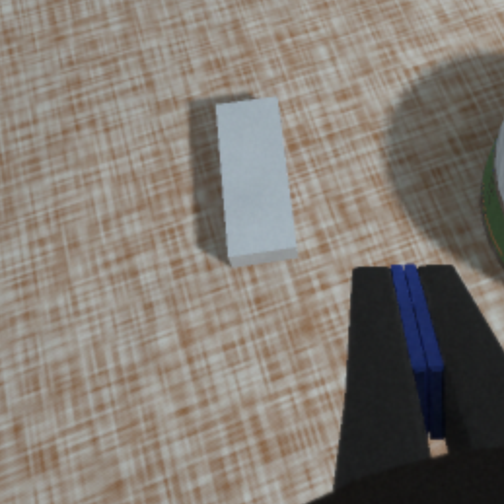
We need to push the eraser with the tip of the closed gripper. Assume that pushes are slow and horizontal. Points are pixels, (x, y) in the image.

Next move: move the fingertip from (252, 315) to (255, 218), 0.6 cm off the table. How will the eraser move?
It slides along with almost no turn.
